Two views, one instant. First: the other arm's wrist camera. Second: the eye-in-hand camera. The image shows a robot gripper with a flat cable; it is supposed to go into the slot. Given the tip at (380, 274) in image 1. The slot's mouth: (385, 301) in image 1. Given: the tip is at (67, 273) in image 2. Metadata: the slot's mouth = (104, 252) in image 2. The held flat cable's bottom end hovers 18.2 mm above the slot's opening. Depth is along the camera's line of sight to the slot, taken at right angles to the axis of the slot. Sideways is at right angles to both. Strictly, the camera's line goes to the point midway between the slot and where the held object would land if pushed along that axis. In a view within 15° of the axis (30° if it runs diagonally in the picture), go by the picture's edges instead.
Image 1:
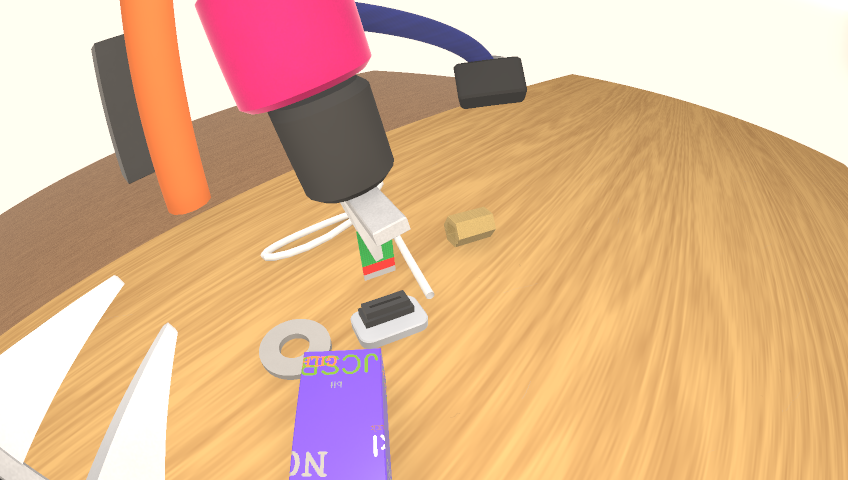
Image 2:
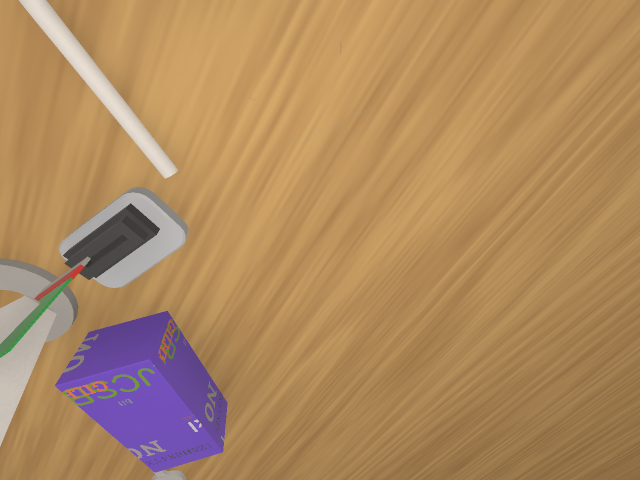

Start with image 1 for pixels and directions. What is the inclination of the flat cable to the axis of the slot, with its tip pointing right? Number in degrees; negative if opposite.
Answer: 2

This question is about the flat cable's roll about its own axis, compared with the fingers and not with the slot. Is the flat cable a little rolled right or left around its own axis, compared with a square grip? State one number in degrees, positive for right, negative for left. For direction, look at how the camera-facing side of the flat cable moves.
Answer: 0

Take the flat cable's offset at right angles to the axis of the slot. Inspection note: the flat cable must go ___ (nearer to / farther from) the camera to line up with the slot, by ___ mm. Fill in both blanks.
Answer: Nearer to, 4.0 mm

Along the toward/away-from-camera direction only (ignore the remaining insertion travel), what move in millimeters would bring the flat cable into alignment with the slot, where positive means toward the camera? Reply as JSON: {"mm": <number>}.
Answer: {"mm": 4.0}

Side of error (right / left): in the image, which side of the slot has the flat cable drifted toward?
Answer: Left

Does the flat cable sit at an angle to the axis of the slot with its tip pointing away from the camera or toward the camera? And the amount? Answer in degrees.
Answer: Away, 1°
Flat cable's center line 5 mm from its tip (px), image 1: (379, 268)
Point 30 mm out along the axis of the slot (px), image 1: (381, 262)
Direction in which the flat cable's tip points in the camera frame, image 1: [0.04, 0.82, 0.58]
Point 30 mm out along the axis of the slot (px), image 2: (58, 307)
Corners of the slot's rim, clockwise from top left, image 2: (81, 264), (122, 235), (127, 239), (87, 268)
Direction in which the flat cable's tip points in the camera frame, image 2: [-0.16, -0.52, 0.84]
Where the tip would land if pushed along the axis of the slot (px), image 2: (94, 244)
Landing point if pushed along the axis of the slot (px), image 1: (382, 297)
